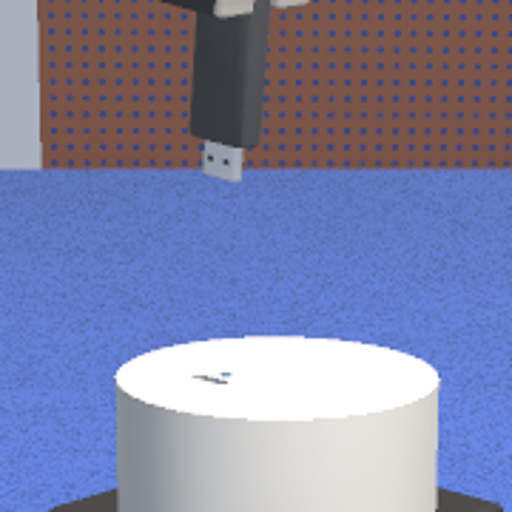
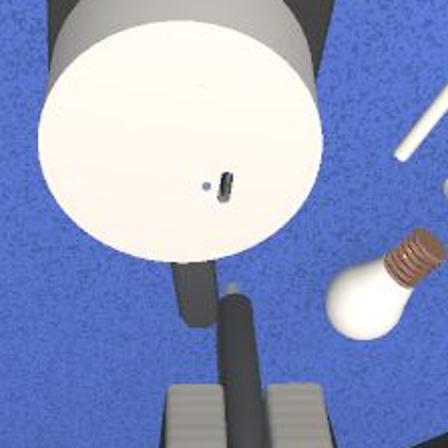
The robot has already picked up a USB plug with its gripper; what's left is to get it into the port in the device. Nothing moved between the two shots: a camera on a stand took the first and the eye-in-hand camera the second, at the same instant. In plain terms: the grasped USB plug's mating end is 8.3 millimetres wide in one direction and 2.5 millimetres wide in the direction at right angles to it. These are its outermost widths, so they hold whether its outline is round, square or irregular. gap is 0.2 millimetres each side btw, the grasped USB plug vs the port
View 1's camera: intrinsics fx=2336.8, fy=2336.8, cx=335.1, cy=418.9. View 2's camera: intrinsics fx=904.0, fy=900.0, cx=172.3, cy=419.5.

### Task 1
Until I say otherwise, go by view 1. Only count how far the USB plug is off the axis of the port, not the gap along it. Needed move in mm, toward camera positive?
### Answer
-2.4 mm
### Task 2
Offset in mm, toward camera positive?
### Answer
2.4 mm
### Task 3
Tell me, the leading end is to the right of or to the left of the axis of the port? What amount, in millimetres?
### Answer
Right, 2.2 mm
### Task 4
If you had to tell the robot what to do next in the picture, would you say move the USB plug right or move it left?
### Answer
I'd say move it left.
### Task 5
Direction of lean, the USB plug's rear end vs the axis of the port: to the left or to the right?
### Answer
Right
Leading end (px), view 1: (221,177)
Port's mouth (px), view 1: (210,379)
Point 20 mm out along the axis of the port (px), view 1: (210,275)
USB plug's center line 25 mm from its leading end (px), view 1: (230,41)
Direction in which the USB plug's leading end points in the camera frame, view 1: [-0.08, 0.93, 0.36]
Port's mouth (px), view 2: (225,187)
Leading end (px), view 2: (231,299)
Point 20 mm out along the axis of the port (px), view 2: (226,247)
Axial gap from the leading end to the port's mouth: 38.9 mm
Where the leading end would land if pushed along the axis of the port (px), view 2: (227,175)
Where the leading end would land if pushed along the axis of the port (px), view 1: (222,382)
